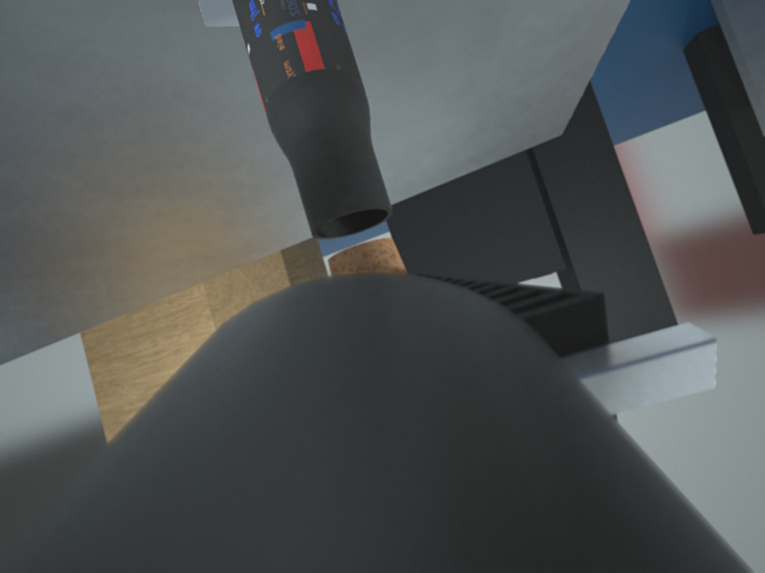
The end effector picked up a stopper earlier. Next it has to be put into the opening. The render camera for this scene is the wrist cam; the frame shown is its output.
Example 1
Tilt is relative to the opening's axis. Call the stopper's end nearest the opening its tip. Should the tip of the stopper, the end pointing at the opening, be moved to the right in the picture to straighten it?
Yes
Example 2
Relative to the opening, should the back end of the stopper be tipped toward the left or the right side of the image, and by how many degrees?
Toward the left side, 2 degrees
